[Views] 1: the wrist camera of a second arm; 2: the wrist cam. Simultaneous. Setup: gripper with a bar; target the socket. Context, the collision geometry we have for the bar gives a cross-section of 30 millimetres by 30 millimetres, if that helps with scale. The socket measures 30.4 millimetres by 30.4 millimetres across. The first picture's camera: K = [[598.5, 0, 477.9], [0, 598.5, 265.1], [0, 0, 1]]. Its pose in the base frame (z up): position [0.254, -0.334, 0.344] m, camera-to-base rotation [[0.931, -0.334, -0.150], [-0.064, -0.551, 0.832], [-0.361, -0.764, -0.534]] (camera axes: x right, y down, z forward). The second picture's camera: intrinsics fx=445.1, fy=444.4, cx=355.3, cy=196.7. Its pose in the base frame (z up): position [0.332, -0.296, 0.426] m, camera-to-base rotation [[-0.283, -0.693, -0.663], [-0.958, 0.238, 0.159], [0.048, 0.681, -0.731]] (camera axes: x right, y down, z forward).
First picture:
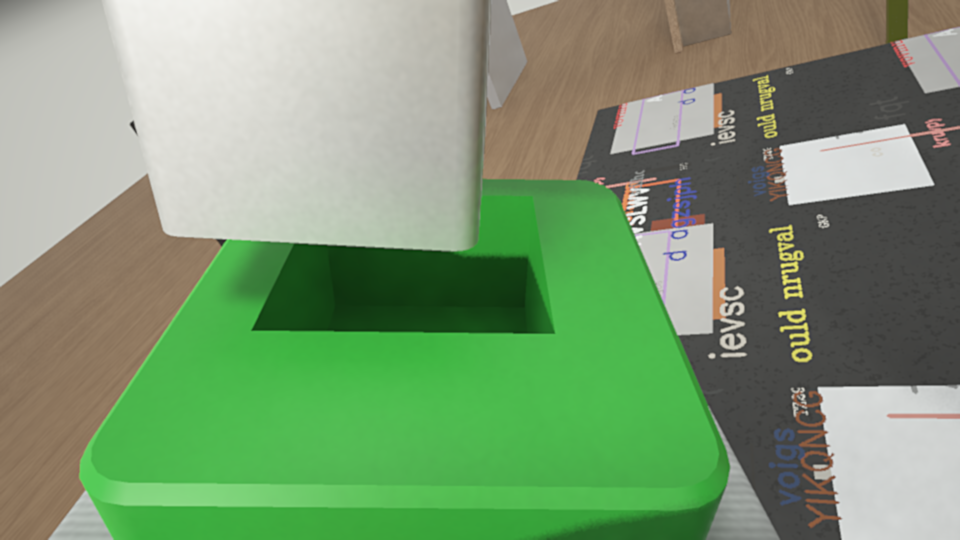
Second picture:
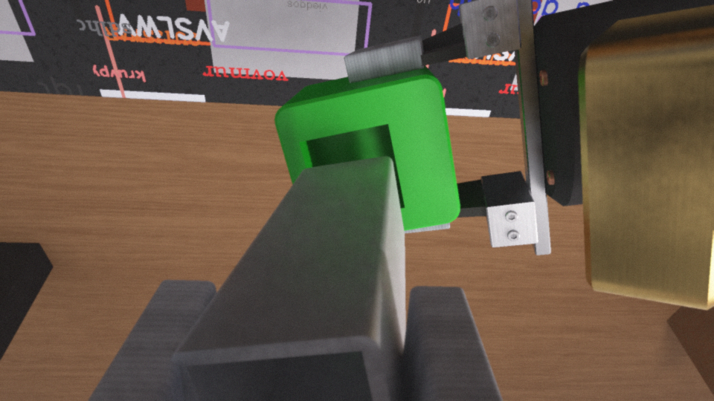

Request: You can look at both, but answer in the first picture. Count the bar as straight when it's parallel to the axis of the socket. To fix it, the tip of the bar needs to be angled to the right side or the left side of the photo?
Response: It needs to be angled to the right side.
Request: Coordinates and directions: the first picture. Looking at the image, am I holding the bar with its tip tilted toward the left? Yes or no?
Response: Yes
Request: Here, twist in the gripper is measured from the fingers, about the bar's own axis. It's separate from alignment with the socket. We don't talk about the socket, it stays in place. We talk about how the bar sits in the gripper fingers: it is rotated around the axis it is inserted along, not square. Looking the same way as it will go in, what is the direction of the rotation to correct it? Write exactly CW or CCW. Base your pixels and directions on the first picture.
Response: CW
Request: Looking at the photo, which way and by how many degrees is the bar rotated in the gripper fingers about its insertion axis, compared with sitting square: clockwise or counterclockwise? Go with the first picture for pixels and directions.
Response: counterclockwise, 13°
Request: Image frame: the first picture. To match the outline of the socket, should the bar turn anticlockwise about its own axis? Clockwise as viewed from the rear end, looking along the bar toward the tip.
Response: Yes
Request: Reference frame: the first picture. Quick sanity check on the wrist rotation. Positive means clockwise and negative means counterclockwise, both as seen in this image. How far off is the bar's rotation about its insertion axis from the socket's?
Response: 2°
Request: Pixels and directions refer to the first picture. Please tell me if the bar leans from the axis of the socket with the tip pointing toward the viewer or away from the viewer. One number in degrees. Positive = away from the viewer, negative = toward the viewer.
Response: -1
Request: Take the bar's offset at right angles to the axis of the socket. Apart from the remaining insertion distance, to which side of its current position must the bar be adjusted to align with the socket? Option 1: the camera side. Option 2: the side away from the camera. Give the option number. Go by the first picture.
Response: 1
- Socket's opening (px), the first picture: (416, 251)
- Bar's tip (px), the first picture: (350, 178)
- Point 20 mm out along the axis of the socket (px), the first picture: (408, 86)
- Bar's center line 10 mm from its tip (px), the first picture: (343, 90)
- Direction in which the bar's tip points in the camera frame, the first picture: [-0.04, 0.85, 0.53]
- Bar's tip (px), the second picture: (353, 205)
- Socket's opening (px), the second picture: (353, 175)
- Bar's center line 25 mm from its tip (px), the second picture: (344, 238)
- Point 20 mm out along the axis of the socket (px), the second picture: (348, 197)
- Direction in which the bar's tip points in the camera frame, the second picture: [0.10, -0.35, 0.93]
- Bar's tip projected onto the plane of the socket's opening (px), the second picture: (355, 195)
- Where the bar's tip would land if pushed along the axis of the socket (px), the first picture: (358, 247)
